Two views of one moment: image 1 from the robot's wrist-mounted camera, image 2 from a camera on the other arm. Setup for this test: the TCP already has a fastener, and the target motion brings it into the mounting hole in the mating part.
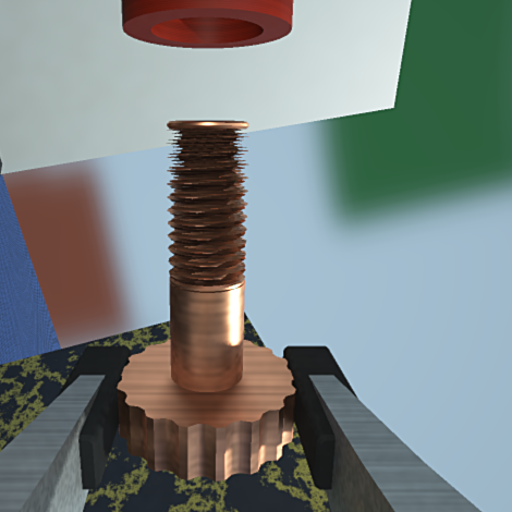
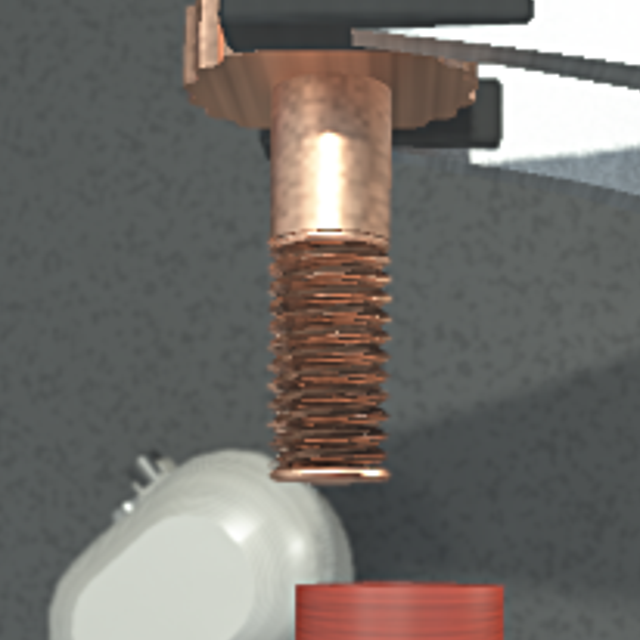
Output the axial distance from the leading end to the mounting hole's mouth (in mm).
10 mm
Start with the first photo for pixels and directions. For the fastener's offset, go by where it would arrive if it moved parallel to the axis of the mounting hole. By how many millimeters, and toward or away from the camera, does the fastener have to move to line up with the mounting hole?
7 mm toward the camera.
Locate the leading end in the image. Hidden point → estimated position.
[207, 121]
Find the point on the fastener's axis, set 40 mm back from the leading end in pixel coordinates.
[206, 377]
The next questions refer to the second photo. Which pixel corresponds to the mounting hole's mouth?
[399, 584]
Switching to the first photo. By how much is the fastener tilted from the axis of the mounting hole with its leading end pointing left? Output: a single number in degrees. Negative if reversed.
0
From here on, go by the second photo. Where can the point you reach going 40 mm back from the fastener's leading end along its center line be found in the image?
[331, 84]
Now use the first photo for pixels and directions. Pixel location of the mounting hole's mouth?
[207, 31]
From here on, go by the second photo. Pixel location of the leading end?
[328, 480]
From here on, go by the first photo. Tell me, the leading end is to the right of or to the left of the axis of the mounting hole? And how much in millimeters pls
0 mm
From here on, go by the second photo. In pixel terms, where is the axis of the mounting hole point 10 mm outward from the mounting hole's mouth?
[399, 481]
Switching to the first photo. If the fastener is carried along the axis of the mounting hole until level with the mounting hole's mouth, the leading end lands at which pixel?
[208, 43]
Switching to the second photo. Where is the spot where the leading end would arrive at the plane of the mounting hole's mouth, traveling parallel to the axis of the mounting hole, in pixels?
[328, 584]
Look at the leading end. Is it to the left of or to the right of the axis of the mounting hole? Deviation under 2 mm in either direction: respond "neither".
Left
